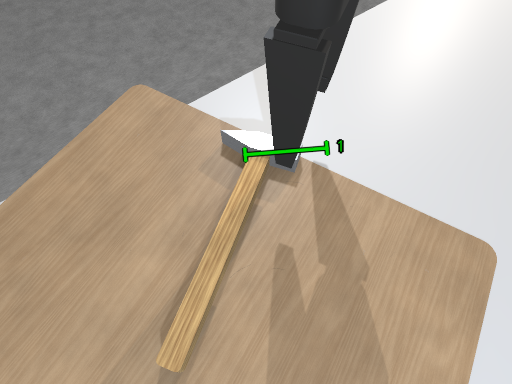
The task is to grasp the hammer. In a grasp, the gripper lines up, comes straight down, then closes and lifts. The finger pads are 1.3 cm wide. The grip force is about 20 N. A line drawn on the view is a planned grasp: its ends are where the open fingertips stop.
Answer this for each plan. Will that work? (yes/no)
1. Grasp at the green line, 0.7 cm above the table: no
